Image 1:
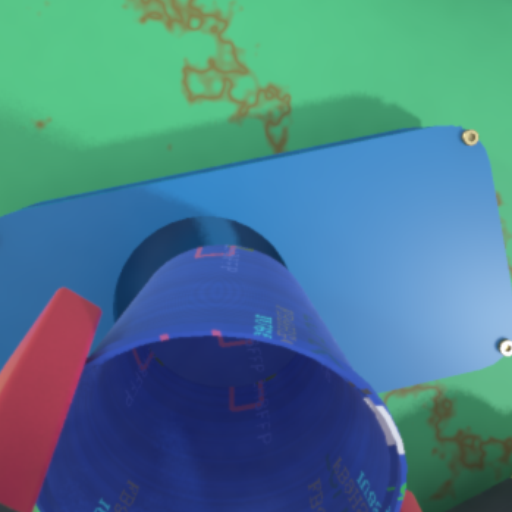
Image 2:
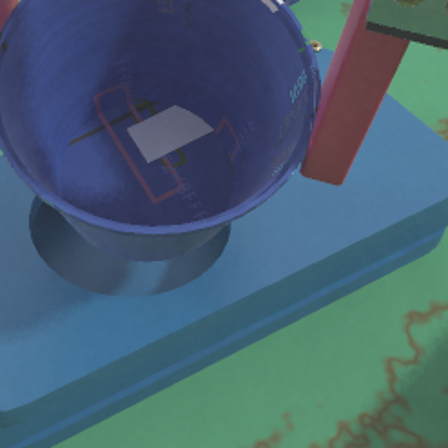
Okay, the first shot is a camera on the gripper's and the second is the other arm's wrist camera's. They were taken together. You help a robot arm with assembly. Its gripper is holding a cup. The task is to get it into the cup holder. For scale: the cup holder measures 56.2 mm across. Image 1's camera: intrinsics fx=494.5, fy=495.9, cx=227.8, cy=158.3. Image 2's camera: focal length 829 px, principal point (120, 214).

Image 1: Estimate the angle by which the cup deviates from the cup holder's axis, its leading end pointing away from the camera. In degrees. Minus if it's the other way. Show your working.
Leading end at (223, 320)
30 mm back along its center line: (219, 407)
If it were straight, that would be at (231, 369)
The difference has a component of 39.5 px further from the camera
At about 4.4 px/mm, that's 39.5 / 4.4 = 9.0 mm
Its tail end leans asin(9.0 / 30) = 17° that way, so its leading end points nearer to the camera
So: -17
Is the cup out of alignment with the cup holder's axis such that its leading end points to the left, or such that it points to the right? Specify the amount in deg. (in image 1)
Right, 7 degrees
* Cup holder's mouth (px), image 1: (205, 307)
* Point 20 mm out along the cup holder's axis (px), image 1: (207, 332)
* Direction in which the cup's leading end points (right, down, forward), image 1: [0.03, -0.34, 0.94]
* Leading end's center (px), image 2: (146, 177)
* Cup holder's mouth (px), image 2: (130, 215)
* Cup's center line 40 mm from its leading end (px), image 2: (151, 99)
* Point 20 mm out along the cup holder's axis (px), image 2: (129, 164)
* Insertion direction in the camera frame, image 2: [0.01, 0.67, 0.74]
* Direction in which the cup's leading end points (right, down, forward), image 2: [0.00, 0.39, 0.92]
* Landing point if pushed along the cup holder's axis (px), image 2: (146, 209)
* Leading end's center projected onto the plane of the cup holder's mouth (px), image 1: (221, 305)
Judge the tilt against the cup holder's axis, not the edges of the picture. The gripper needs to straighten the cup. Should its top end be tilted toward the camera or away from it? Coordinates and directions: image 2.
away
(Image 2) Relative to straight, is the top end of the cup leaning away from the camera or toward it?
It leans 19 degrees toward the camera.
